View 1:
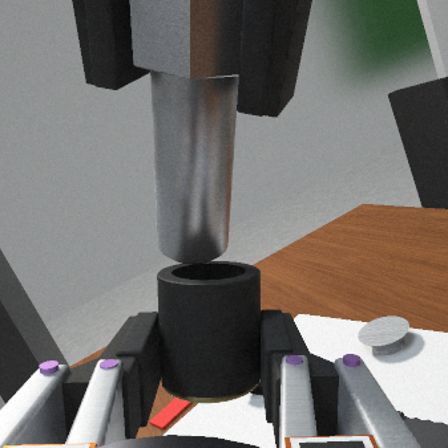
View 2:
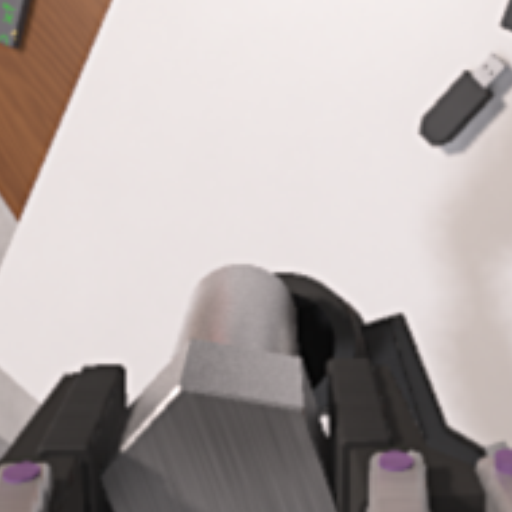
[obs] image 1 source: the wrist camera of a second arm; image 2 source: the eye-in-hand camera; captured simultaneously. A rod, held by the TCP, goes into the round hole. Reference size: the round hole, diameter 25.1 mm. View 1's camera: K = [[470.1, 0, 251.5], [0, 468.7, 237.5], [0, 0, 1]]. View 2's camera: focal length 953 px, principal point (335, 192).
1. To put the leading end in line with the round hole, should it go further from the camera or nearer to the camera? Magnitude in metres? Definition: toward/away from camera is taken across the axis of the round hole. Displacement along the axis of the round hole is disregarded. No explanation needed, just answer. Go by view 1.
nearer, 0.0094 m
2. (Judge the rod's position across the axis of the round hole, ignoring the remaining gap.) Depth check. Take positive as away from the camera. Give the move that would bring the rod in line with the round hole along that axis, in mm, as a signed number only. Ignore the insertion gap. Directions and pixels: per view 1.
-9.4
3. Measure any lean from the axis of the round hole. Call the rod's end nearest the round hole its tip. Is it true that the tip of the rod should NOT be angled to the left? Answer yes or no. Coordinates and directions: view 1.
yes
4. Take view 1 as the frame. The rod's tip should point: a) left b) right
b
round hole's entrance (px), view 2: (282, 345)
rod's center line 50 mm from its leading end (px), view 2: (231, 401)
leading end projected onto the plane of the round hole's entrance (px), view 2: (247, 316)
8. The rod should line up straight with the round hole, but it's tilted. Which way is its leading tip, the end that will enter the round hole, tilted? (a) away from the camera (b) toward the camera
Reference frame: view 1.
a
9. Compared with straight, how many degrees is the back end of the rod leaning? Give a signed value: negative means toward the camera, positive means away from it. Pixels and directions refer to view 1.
-25.7°
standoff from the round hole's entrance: 0.0069 m
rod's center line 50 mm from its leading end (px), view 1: (194, 109)
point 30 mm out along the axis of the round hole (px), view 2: (253, 337)
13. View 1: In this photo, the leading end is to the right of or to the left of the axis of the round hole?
left
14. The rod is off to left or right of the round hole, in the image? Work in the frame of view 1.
Left
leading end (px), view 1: (193, 246)
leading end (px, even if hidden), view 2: (240, 313)
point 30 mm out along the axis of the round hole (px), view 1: (207, 182)
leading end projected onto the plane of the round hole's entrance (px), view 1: (193, 265)
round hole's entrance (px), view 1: (209, 271)
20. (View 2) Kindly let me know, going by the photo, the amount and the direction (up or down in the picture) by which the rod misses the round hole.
Up, 6.9 mm
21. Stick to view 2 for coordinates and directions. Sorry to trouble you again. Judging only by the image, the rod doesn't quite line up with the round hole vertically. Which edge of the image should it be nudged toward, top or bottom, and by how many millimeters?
Bottom, 6.9 mm
